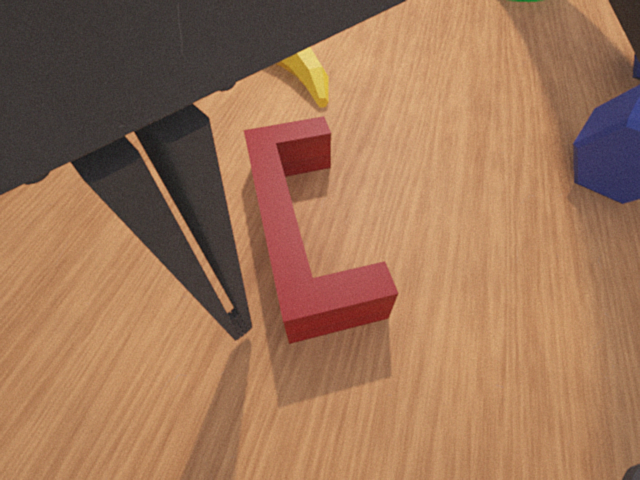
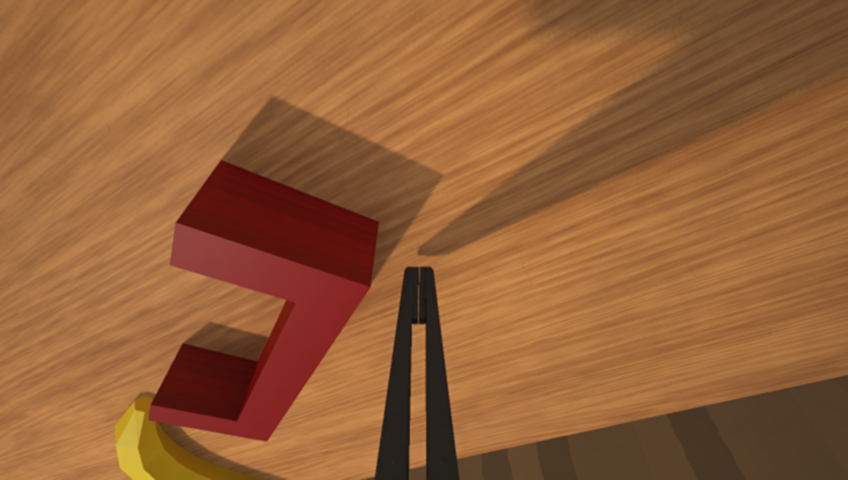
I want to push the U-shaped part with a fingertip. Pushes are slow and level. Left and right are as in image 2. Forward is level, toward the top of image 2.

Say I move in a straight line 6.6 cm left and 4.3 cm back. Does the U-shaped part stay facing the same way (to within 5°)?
Yes
